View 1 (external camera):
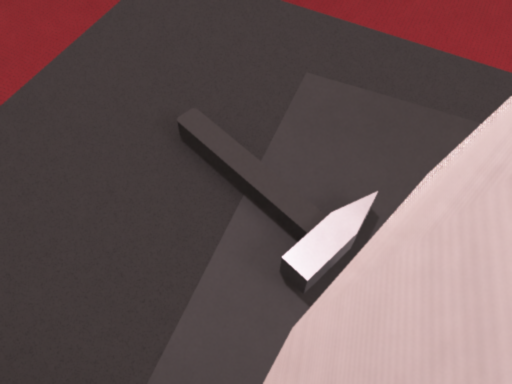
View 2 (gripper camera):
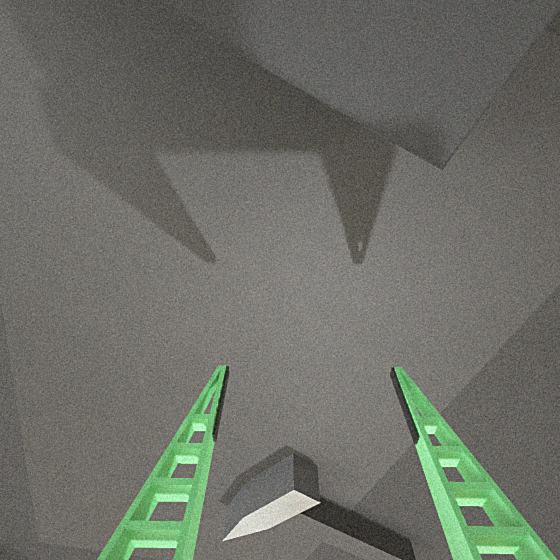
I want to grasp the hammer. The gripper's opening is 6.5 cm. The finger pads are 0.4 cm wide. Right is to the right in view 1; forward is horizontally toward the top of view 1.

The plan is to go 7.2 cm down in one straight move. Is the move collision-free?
No.
